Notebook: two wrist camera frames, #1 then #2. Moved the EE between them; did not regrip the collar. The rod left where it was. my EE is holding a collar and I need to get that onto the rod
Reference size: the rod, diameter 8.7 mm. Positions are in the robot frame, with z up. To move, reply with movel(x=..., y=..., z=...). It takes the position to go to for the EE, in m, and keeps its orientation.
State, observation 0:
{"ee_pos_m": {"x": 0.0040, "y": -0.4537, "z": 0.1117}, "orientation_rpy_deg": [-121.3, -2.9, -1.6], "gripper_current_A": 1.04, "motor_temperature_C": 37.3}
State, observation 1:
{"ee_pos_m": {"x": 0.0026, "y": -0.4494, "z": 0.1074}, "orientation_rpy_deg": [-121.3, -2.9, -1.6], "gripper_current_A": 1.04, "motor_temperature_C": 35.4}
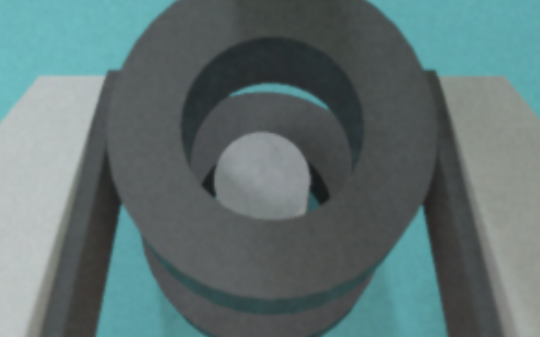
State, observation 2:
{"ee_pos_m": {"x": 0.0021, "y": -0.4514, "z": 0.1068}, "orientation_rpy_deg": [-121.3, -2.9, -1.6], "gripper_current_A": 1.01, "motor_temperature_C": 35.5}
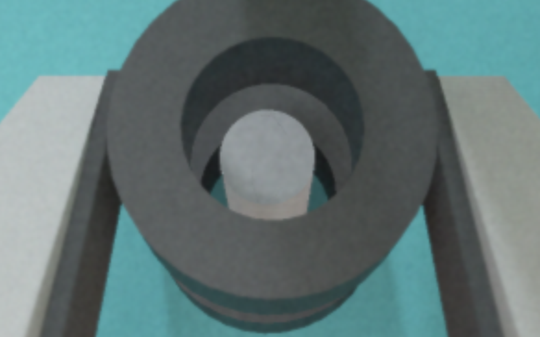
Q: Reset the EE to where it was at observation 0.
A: movel(x=0.0040, y=-0.4537, z=0.1117)
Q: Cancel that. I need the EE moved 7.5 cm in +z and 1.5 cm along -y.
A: movel(x=0.0021, y=-0.4664, z=0.1818)
